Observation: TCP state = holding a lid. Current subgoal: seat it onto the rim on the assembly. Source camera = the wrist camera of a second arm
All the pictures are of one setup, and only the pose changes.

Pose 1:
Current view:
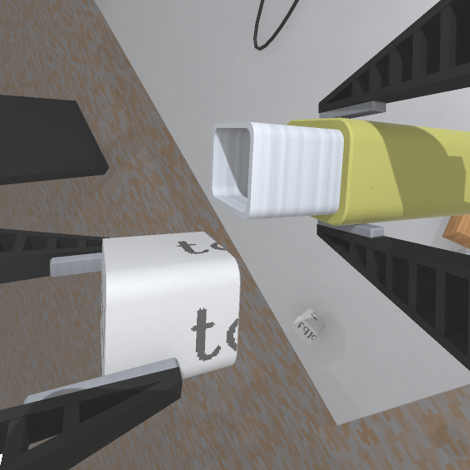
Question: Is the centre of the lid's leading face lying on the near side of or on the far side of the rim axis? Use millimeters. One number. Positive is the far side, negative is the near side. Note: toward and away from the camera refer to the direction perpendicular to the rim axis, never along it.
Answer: 11.1
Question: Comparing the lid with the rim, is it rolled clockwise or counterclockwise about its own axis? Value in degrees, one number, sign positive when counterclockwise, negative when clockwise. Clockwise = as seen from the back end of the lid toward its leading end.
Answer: 1
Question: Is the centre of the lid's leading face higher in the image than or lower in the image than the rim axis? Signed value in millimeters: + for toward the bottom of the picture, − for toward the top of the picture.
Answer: 30.5
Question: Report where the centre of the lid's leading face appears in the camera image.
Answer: (215, 289)
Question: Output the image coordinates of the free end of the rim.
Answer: (228, 166)
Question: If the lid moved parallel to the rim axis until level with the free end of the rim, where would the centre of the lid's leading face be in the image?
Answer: (220, 289)

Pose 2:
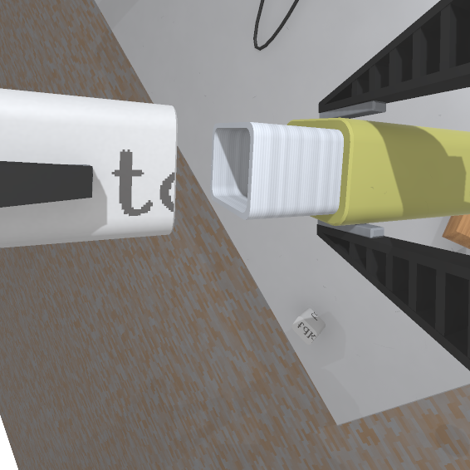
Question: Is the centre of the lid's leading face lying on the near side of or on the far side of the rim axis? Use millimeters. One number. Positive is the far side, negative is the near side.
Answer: 0.0
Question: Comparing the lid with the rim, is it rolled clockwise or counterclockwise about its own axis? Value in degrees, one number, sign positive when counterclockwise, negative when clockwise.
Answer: 0
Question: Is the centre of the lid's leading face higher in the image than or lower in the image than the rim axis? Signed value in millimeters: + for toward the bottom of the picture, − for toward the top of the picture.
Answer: 0.0
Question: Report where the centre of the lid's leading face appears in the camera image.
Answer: (161, 165)
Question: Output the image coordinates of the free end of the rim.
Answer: (228, 166)
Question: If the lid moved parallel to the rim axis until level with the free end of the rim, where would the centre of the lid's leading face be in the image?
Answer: (228, 166)

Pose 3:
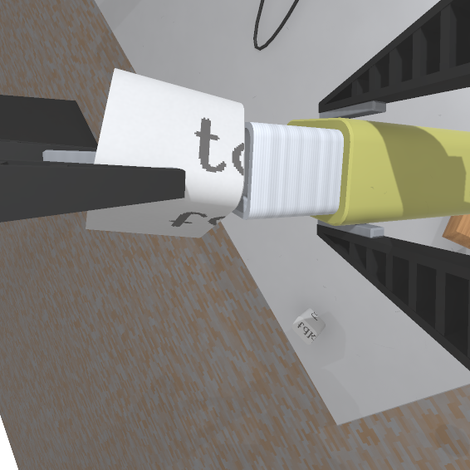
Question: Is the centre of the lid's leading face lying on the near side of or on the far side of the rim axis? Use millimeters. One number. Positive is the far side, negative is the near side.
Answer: -0.3
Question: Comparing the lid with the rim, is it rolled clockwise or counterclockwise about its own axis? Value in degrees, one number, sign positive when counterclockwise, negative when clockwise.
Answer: 29
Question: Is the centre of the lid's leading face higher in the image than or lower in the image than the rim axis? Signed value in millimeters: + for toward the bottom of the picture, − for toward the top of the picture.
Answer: 2.2
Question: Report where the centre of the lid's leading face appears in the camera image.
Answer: (218, 175)
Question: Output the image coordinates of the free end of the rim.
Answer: (228, 166)
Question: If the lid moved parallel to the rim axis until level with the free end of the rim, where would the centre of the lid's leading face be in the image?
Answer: (228, 175)

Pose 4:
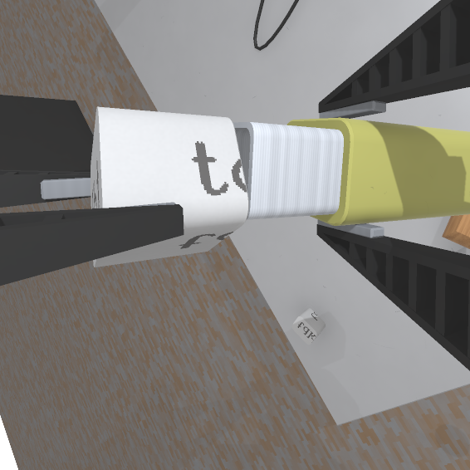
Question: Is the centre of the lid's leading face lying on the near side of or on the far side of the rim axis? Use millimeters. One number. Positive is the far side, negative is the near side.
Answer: 0.9
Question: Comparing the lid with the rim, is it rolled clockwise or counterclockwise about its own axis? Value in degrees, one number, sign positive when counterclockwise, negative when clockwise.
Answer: 30
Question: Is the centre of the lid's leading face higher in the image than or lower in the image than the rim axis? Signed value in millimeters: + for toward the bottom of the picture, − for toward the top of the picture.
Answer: 5.7
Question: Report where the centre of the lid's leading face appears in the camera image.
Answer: (216, 189)
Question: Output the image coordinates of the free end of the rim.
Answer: (228, 166)
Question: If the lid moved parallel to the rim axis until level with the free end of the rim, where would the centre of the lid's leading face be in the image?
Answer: (227, 189)

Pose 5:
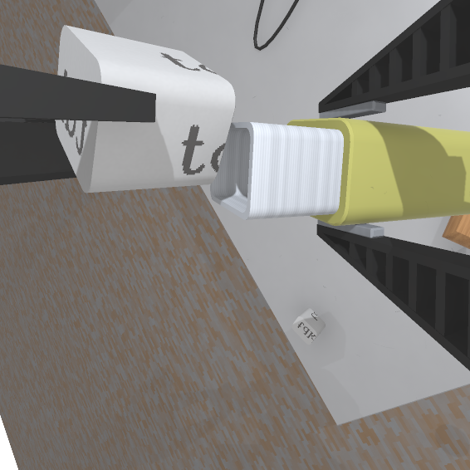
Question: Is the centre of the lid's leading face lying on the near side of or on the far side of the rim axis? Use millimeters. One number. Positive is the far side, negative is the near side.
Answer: 6.3
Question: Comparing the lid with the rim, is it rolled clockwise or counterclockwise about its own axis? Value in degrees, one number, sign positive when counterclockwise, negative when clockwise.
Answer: -23
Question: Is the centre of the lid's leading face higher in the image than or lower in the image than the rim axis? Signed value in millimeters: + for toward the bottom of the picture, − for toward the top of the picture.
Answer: -12.2
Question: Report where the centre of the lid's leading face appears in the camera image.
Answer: (193, 114)
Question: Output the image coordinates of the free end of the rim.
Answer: (228, 166)
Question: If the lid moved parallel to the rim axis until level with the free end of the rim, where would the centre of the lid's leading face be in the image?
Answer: (222, 117)

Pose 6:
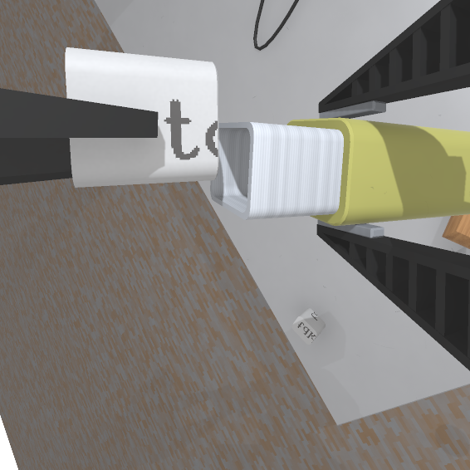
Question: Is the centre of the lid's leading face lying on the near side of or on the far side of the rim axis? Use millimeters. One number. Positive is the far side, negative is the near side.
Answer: 3.4
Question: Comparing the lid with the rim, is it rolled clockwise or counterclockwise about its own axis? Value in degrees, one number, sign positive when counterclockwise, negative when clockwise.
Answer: 0
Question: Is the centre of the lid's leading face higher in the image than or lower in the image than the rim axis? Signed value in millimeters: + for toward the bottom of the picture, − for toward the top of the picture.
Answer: -10.2
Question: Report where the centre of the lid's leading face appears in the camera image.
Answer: (201, 123)
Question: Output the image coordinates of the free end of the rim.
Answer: (228, 166)
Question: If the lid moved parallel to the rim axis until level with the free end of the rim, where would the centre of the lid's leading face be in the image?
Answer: (225, 125)

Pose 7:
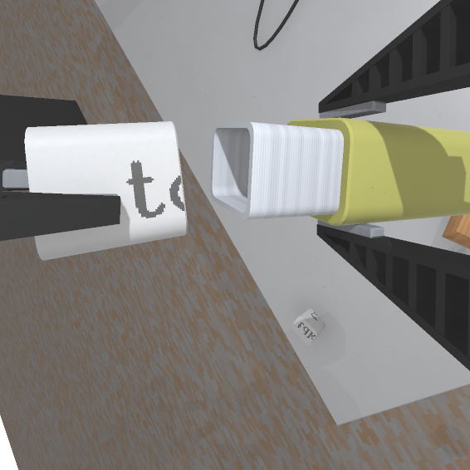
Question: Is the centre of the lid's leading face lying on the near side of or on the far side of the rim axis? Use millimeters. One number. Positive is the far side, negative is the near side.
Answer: 7.9
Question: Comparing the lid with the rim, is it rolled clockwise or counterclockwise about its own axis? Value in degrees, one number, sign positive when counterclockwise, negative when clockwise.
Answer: 11
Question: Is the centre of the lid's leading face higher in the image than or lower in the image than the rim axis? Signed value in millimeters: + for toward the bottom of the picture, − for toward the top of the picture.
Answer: 3.7
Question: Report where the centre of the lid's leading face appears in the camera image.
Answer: (173, 180)
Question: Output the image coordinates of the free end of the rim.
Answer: (228, 166)
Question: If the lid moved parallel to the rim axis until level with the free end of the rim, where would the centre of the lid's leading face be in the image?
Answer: (218, 180)

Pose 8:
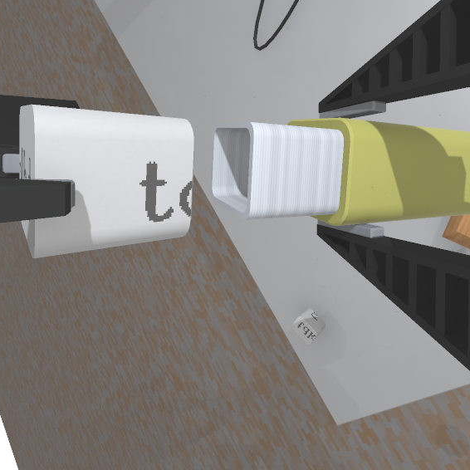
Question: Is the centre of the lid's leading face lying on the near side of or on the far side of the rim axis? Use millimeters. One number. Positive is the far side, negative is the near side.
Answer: 4.6
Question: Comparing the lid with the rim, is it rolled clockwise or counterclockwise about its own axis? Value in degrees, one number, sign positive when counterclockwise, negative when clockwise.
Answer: -1
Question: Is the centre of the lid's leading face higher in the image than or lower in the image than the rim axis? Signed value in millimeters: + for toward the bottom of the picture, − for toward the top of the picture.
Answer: 1.4
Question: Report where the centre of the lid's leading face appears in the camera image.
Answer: (162, 171)
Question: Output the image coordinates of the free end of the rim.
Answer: (228, 166)
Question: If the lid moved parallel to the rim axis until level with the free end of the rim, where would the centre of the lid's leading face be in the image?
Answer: (222, 171)
